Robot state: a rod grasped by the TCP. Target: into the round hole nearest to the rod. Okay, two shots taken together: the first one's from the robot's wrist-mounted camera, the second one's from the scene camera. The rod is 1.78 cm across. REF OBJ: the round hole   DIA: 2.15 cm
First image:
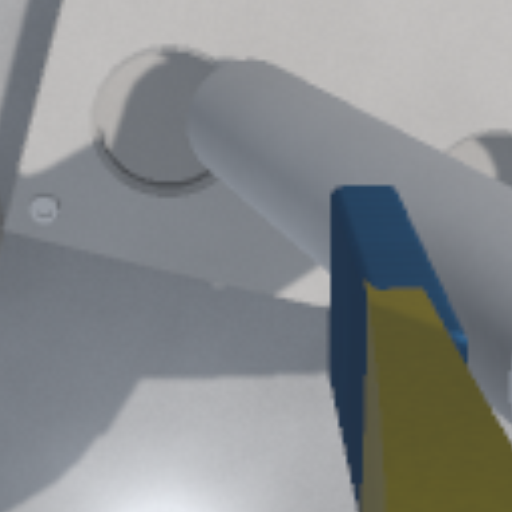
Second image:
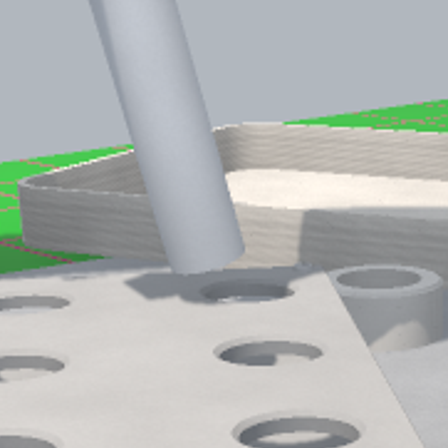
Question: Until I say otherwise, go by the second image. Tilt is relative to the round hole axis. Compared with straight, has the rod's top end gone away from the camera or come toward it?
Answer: Toward

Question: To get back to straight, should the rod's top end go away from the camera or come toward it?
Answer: Away

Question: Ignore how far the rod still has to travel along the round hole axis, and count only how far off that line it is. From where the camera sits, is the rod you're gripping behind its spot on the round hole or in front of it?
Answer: In front

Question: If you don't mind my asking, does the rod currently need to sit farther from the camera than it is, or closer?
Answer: farther

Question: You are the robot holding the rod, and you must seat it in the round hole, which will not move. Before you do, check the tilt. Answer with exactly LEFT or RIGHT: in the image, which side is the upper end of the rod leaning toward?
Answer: LEFT

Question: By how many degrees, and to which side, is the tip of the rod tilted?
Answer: 13° to the right
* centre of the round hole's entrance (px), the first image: [169, 122]
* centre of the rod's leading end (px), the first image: [246, 120]
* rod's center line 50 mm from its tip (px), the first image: [402, 225]
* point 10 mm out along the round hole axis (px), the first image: [171, 140]
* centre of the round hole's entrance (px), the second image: [249, 290]
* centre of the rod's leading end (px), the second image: [208, 258]
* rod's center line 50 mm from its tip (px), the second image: [144, 41]
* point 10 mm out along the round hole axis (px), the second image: [247, 247]
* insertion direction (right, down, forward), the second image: [0.01, 0.92, 0.38]
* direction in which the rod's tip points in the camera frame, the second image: [0.22, 0.85, 0.48]
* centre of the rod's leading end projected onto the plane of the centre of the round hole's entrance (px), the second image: [210, 297]
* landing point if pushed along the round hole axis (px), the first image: [241, 104]
